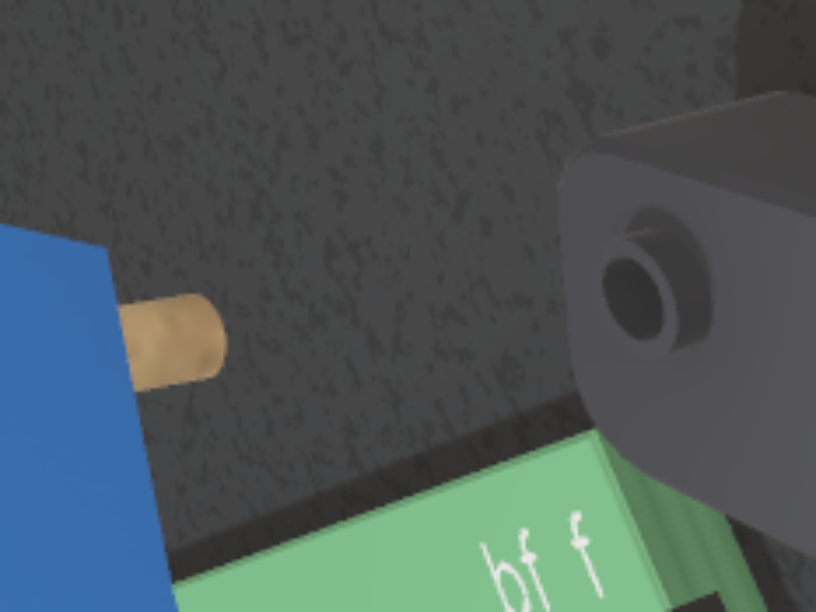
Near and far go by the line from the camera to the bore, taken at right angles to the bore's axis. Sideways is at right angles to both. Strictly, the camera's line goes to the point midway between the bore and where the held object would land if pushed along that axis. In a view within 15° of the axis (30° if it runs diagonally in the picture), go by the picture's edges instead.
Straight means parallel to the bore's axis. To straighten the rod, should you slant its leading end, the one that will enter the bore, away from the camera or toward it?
toward

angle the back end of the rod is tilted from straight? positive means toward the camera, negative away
+9°

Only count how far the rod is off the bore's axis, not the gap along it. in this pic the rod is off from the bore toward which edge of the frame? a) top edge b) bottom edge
a

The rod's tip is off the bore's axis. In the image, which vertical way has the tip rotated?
Down

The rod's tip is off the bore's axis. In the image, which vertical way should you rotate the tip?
Up

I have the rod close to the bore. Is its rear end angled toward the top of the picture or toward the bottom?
Top
